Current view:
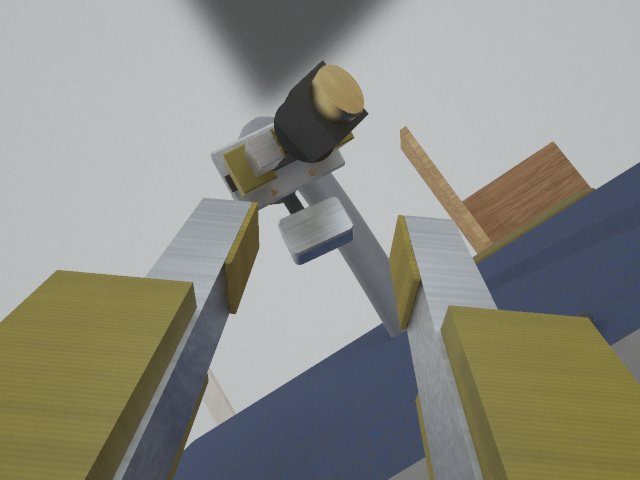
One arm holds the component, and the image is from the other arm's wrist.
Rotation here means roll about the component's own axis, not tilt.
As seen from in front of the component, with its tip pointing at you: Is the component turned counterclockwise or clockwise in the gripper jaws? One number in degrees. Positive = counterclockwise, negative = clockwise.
17
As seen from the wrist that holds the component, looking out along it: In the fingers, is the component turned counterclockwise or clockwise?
Clockwise
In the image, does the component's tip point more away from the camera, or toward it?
Toward
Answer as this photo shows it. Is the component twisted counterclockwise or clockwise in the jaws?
Counterclockwise
